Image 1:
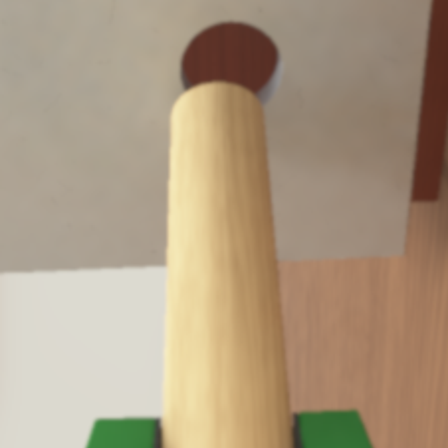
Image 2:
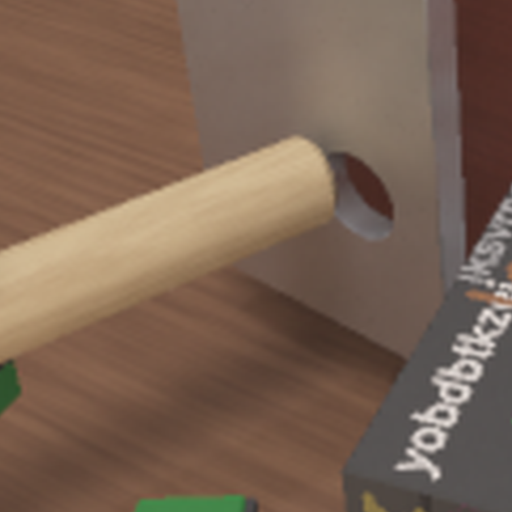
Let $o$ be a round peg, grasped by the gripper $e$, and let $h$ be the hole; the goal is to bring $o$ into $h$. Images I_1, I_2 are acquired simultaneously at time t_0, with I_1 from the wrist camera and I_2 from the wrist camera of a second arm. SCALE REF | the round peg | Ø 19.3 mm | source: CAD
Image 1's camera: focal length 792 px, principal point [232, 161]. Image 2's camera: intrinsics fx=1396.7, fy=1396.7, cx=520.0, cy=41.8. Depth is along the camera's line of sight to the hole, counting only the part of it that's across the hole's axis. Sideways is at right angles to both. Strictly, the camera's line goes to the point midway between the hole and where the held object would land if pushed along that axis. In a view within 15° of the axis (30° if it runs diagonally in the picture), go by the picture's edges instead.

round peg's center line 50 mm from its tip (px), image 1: [223, 316]
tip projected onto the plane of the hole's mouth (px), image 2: [326, 170]
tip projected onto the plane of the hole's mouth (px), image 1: [217, 106]
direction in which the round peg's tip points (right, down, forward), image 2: [0.80, -0.31, 0.52]
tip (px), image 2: [319, 176]
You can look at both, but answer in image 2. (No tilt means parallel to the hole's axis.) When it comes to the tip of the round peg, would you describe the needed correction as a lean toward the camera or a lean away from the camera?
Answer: Away
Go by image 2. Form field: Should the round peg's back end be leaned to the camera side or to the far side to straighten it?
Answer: The back end should be leaned 11.0° to the camera side.
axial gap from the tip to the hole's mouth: 2 mm
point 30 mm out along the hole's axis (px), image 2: [253, 271]
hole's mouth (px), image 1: [231, 70]
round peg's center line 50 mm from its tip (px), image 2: [93, 268]
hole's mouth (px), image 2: [356, 195]
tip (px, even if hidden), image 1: [217, 111]
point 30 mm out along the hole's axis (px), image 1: [239, 138]
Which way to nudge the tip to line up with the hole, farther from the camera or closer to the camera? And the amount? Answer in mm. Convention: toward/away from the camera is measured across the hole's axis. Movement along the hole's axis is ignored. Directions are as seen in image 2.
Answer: closer, 4 mm
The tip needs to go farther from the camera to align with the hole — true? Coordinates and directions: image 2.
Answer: no
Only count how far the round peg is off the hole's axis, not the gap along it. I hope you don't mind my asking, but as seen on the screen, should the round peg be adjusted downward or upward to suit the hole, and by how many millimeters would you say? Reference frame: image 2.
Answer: Downward, 8 mm
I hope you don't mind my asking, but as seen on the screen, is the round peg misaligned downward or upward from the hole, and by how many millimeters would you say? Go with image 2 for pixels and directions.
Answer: Upward, 8 mm
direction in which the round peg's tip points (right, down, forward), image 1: [-0.03, -0.72, 0.69]
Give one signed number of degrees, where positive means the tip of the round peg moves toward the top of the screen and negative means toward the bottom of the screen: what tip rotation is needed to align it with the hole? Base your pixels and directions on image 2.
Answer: 12.3
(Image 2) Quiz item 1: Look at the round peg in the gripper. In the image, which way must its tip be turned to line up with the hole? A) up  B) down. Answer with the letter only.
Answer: A
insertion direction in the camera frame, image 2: [0.59, -0.42, 0.69]
